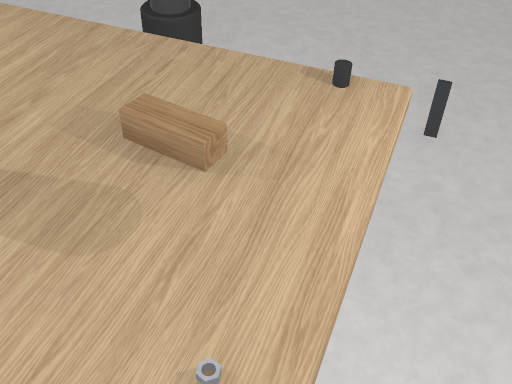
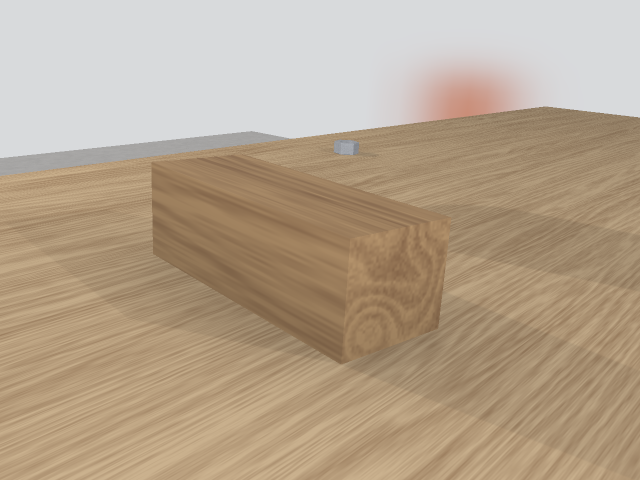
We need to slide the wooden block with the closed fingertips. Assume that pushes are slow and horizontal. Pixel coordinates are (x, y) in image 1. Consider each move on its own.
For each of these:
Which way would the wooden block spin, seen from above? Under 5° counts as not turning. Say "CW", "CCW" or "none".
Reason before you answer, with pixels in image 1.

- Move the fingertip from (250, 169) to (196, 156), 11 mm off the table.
Center of mass: (173, 130)
Looking along the push, its line passes 23 mm left of the center of mass.
Pushing on the left turns it clockwise.
Answer: CW

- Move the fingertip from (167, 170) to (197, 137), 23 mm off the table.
Center of mass: (173, 130)
Looking along the push, its line passes 32 mm right of the center of mass.
Pushing on the right turns it counterclockwise.
Answer: CCW

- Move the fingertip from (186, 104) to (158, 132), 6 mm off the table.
Center of mass: (173, 130)
Looking along the push, its line passes 22 mm right of the center of mass.
Pushing on the right turns it counterclockwise.
Answer: CCW

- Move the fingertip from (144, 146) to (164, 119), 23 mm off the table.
Center of mass: (173, 130)
Looking along the push, its line passes 14 mm left of the center of mass.
Pushing on the left turns it clockwise.
Answer: CW

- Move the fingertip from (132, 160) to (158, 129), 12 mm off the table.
Center of mass: (173, 130)
Looking along the push, its line passes 20 mm left of the center of mass.
Pushing on the left turns it clockwise.
Answer: CW

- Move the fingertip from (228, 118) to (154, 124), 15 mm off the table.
Center of mass: (173, 130)
Looking along the push, its line passes 19 mm right of the center of mass.
Pushing on the right turns it counterclockwise.
Answer: CCW

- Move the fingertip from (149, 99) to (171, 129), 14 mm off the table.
Center of mass: (173, 130)
The line of the push goes through the center of mass.
The fingertip meets that side 60° from head-on, so it slides along it, and the force ends up right of the center of mass.
That turns it counterclockwise.
Answer: CCW

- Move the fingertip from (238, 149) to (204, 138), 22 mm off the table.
Center of mass: (173, 130)
The line of the push goes through the center of mass.
That leaves almost no lever to turn it.
Answer: none
